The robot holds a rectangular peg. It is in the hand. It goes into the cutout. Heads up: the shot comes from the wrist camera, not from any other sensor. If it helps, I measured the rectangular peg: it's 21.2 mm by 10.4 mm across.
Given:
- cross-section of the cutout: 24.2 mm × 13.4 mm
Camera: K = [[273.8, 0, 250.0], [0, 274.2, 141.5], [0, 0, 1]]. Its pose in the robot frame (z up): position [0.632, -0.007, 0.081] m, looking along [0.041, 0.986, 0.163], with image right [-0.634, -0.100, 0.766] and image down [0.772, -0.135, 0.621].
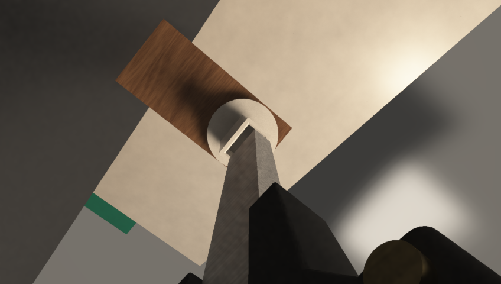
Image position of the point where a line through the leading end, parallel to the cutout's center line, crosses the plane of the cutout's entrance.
(244, 141)
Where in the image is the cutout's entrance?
(245, 145)
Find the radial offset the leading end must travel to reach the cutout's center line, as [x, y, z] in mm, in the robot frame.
[1.5, 0.0, 1.9]
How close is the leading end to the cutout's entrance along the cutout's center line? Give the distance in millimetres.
Hard to tell when looking along the axis: about 30 to 49 mm. A look from the side would help.
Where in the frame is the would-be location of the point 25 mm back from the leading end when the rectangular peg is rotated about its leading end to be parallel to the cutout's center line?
(254, 159)
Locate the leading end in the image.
(249, 150)
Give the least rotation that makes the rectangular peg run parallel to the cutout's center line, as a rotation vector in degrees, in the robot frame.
[1, 0, -10]
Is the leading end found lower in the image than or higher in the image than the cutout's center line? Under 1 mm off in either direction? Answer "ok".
higher
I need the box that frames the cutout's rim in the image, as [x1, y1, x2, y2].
[225, 124, 264, 165]
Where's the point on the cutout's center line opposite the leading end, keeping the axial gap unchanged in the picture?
(250, 154)
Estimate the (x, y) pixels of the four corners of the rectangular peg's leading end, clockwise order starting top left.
(254, 129), (269, 141), (244, 170), (229, 158)
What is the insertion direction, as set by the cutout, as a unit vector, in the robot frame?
[0.00, 1.00, 0.00]
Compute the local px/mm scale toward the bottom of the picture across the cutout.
1.5
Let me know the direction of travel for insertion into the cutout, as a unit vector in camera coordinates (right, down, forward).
[-0.10, -0.14, 0.99]
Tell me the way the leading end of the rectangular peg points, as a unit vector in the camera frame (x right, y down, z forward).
[0.00, -0.28, 0.96]
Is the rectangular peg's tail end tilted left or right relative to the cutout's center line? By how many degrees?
6° left
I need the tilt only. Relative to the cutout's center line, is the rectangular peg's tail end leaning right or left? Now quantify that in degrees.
6° left
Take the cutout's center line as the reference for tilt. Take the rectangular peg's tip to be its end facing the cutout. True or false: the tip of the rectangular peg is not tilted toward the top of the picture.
False
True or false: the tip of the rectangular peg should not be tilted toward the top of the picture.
True
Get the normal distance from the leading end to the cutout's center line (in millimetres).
2
